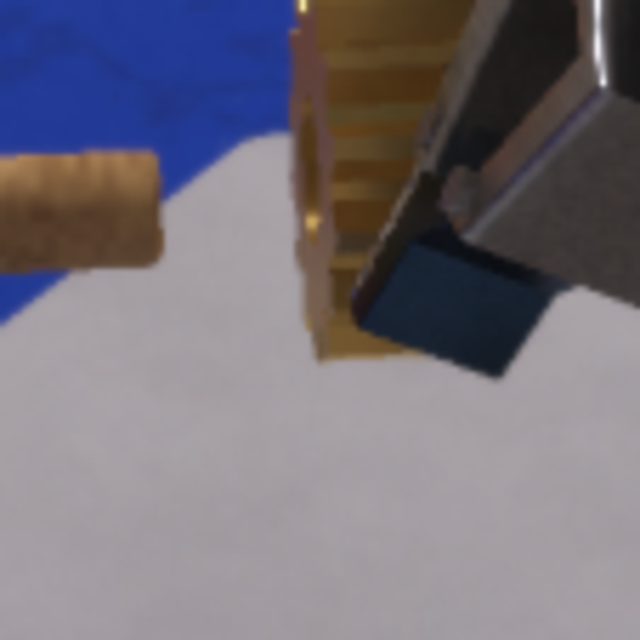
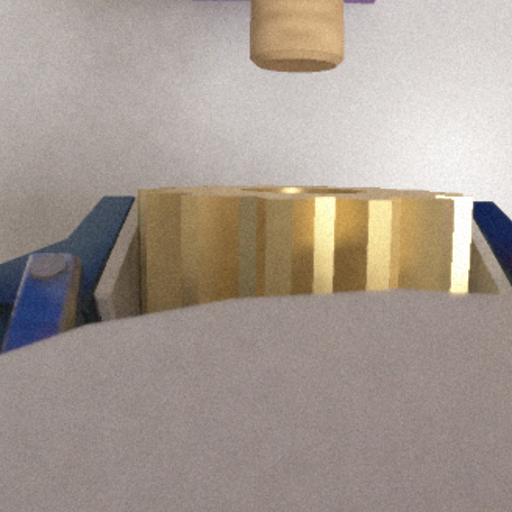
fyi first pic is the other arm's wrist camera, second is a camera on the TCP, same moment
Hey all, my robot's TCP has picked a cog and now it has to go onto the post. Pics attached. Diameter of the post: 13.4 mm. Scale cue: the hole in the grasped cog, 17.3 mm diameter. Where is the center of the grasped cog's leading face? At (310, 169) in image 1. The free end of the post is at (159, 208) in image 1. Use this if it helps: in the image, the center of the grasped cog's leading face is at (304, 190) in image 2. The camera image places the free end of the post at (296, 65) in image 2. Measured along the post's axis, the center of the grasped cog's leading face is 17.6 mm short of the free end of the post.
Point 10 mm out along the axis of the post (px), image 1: (245, 204)
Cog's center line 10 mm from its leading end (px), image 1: (395, 165)
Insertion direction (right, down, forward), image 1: [-1.00, 0.05, -0.06]
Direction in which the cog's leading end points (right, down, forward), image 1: [-1.00, 0.05, -0.06]
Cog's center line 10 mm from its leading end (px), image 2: (303, 263)
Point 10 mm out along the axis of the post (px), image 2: (295, 135)
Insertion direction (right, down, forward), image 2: [0.01, -1.00, -0.09]
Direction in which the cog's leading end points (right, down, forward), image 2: [0.01, -1.00, -0.09]
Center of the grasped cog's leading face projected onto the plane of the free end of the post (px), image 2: (306, 61)
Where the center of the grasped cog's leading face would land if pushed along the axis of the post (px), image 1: (158, 176)
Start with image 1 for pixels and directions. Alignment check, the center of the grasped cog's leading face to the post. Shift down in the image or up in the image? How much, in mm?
3.7 mm down
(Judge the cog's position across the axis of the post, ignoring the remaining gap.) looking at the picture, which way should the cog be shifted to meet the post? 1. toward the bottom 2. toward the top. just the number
1
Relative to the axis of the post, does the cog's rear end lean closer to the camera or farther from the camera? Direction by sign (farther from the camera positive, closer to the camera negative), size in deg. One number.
0
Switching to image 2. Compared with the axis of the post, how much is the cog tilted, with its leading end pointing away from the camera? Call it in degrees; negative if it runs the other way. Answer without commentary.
0
